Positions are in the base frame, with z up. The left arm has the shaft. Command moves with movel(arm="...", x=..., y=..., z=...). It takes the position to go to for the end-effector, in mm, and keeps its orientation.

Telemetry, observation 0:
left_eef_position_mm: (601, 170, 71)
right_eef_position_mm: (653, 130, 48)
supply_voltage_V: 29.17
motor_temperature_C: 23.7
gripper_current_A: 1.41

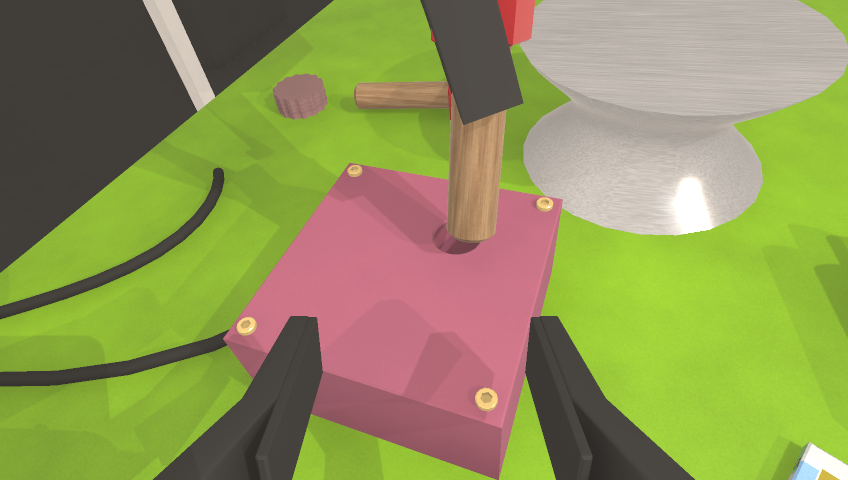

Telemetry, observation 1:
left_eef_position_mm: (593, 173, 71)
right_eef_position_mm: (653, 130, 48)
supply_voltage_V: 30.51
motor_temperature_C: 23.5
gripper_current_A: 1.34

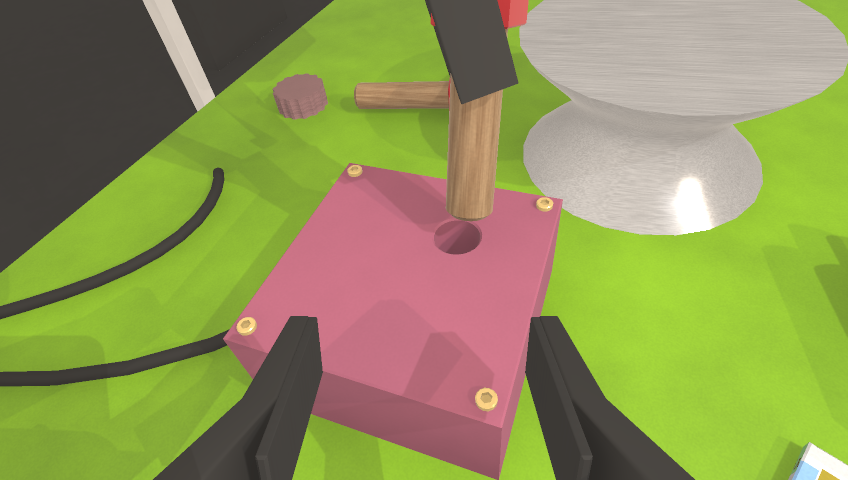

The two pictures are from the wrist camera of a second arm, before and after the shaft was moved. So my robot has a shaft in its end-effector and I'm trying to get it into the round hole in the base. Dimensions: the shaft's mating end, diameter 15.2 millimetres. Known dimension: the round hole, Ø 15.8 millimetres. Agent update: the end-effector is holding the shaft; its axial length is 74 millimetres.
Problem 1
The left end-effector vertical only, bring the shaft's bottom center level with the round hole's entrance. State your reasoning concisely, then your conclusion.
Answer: Now at (593, 173, 71)
Move by (0, 0, -10)
x: 593 + 0 = 593
y: 173 + 0 = 173
z: 71 - 10 = 61
Answer: movel(arm="left", x=593, y=173, z=61)
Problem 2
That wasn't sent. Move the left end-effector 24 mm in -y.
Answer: movel(arm="left", x=593, y=149, z=71)
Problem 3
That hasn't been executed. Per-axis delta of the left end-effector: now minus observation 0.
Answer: (-8, 3, 0)
